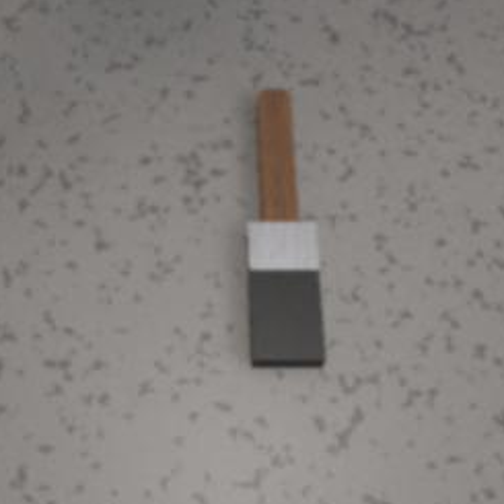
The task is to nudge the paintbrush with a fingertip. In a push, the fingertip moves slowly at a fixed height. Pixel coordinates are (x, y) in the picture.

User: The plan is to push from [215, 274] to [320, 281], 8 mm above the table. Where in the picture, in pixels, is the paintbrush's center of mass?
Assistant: [280, 233]

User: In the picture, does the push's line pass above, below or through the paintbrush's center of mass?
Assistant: Below it

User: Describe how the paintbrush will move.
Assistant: It slides, and turns counterclockwise by about 30° (seen from above).
